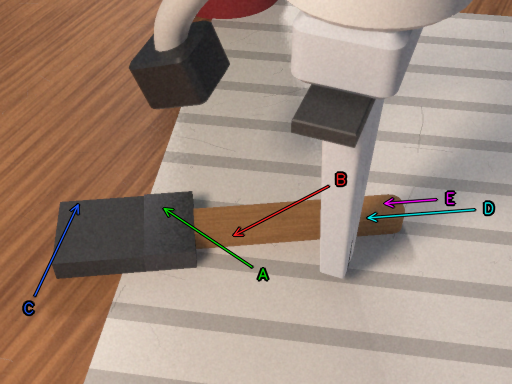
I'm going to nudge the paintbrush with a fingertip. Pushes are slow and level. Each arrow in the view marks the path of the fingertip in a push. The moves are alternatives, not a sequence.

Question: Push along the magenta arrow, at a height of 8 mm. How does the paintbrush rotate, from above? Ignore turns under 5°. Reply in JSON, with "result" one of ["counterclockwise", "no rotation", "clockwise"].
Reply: {"result": "no rotation"}

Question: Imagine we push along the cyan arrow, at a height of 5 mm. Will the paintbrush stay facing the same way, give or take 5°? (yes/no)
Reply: yes
